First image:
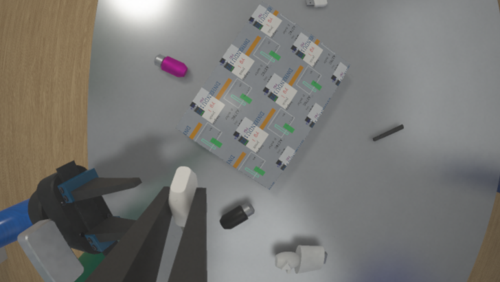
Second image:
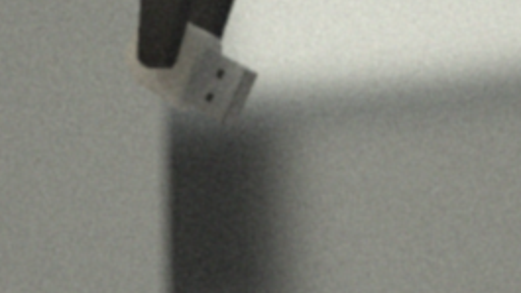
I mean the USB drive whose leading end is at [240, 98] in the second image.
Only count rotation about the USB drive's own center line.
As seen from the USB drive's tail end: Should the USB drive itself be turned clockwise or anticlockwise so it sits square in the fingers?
anticlockwise
